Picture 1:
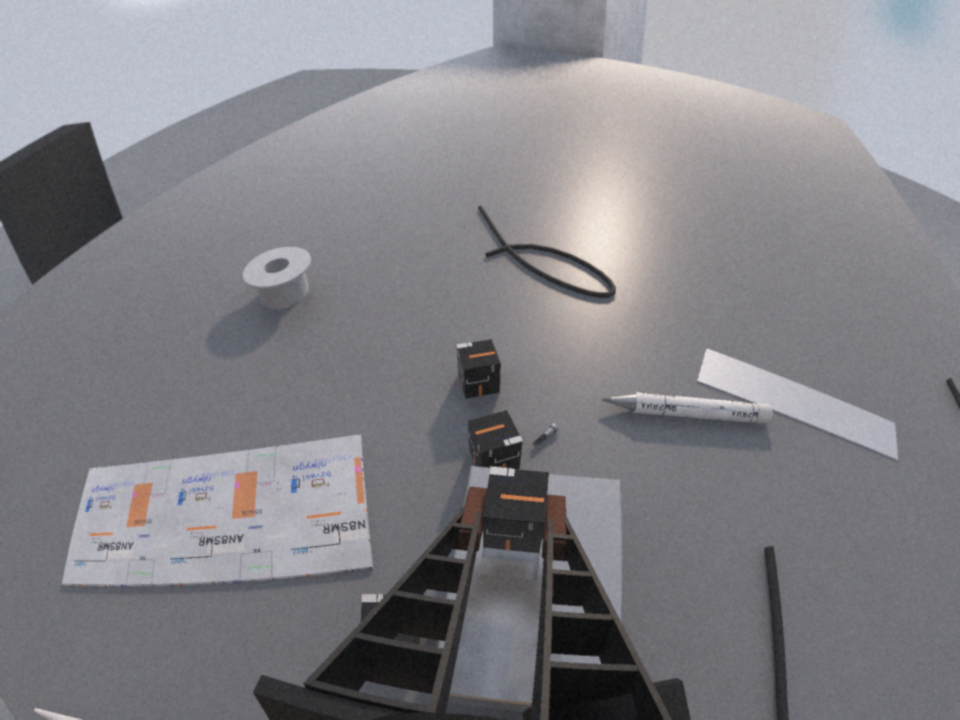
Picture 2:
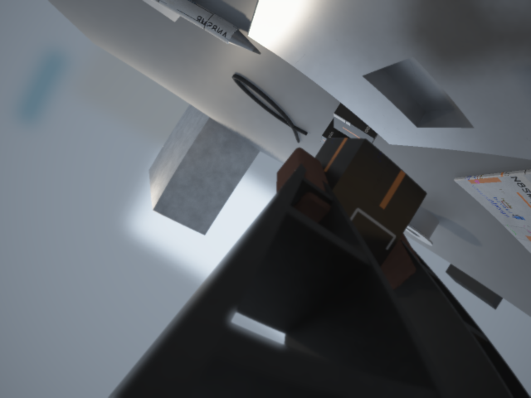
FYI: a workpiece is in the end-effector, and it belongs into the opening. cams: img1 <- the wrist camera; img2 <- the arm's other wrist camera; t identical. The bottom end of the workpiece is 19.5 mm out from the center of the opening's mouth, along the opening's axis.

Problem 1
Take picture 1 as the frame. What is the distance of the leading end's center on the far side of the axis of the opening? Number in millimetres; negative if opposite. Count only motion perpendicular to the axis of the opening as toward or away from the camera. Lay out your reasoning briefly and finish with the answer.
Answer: Picture 1: leading end at [514, 526], opening at [511, 551]
Picture 2: leading end at [375, 162], opening at [416, 98]
Let g be the gap along the axis, d the offset away from picture 1's camera, and s the offset to the right in picture 1
s ≈ 0.0 mm
In picture 1 it looks 9.2 mm out along the axis: 0.41 g + 0.91 d = 9.2
In picture 2 it looks 17.7 mm out along the axis: 0.88 g + 0.41 d - 0.23 s = 17.7
Solving: g = 19.5 mm, d = 1.3 mm
=> 1.3
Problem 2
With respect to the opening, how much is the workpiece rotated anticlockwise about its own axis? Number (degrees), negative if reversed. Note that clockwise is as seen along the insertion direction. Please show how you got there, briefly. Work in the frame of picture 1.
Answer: Across its leading end, its midline runs from [486, 523] to [541, 529]
Matched to the opening, that would run from [486, 523] to [541, 529]
So it's rolled about 0°
=> 0
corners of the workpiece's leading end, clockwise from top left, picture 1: [490, 500], [543, 505], [539, 553], [483, 547]
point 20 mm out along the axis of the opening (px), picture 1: [513, 528]
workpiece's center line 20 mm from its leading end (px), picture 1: [516, 499]
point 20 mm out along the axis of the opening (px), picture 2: [376, 164]
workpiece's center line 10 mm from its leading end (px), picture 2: [353, 198]
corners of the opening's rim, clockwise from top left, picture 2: [361, 75], [413, 56], [474, 128], [417, 127]
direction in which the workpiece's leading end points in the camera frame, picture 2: [0.55, -0.83, -0.09]
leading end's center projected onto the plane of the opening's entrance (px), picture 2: [413, 99]
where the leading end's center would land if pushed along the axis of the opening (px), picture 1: [511, 548]
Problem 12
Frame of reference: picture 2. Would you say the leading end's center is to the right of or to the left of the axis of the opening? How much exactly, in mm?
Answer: left, 0.6 mm
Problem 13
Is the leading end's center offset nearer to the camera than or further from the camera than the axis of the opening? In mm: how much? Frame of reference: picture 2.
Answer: further, 1.1 mm
